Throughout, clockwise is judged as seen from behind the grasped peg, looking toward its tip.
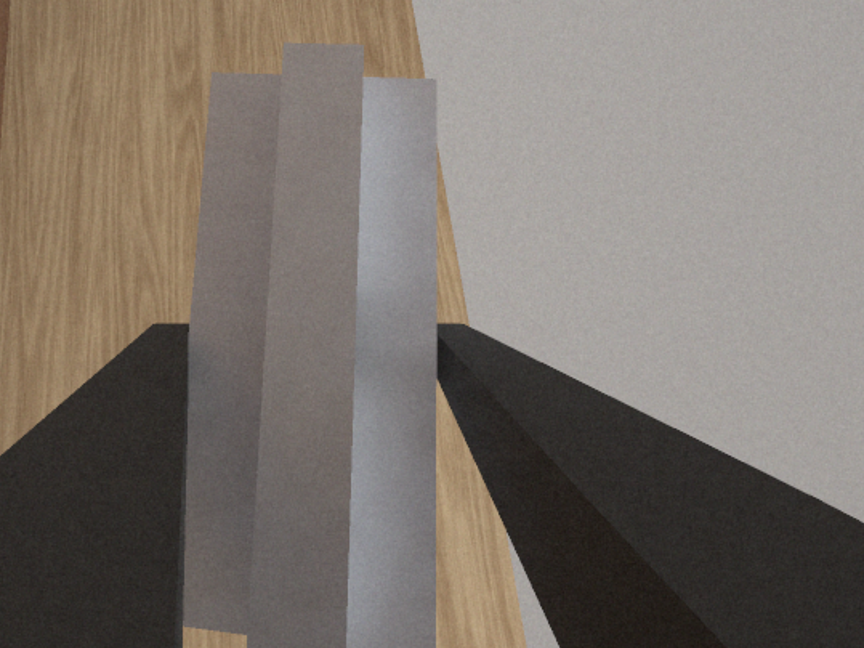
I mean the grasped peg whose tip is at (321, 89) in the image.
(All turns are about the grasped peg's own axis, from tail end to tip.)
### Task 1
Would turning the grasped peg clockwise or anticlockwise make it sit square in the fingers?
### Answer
clockwise
